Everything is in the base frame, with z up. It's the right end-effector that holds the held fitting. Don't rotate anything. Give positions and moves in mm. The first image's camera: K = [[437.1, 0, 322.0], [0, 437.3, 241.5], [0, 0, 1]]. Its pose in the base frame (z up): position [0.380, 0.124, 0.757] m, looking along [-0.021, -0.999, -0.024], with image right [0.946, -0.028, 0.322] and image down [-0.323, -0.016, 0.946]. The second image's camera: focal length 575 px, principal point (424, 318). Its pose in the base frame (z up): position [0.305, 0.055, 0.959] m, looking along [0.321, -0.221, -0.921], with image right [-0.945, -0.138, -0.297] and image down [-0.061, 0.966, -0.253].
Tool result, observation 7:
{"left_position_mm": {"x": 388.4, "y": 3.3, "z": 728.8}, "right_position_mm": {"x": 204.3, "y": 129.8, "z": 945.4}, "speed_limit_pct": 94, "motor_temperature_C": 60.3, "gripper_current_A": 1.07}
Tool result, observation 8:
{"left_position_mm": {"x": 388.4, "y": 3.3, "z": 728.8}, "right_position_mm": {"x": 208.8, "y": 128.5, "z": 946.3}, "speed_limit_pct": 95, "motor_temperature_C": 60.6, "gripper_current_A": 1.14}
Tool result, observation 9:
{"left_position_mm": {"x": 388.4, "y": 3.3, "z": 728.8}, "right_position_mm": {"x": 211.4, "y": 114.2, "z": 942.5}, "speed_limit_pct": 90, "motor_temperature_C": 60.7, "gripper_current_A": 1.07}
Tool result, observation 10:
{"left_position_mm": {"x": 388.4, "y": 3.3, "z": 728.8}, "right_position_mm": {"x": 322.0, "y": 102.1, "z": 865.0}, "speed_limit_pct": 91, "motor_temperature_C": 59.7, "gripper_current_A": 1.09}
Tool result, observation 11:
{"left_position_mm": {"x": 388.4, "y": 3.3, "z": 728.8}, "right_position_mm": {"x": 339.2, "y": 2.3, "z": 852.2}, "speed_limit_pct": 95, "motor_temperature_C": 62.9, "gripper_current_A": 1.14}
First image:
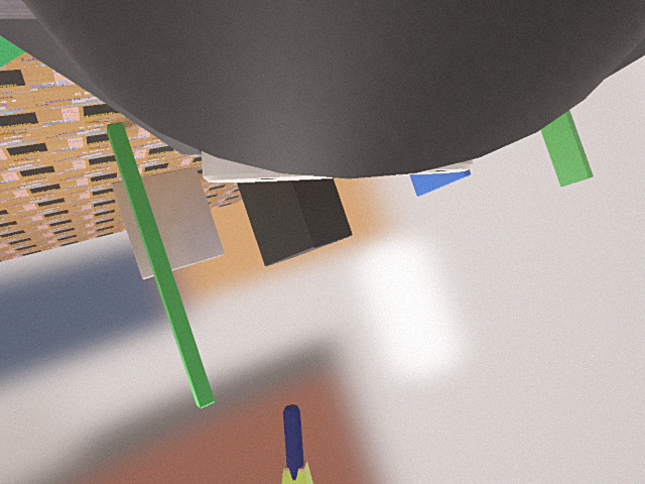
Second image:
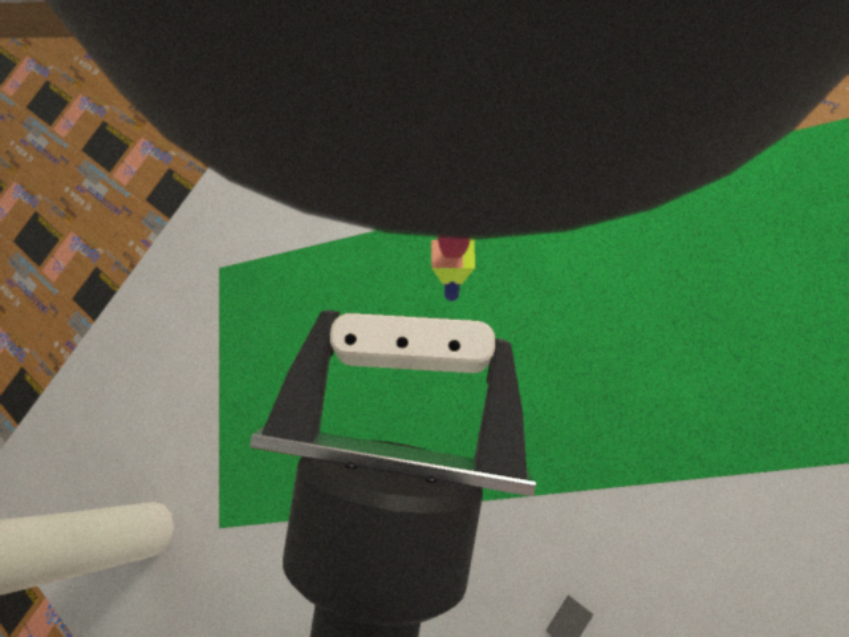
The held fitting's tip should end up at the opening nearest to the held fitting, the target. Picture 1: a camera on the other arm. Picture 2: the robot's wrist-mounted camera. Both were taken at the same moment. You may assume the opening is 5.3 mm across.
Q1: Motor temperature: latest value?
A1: 62.9 C
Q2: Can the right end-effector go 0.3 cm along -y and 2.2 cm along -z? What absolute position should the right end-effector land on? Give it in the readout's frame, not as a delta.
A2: {"x": 339.2, "y": -0.7, "z": 830.2}
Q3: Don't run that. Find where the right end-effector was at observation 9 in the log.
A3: {"x": 211.4, "y": 114.2, "z": 942.5}
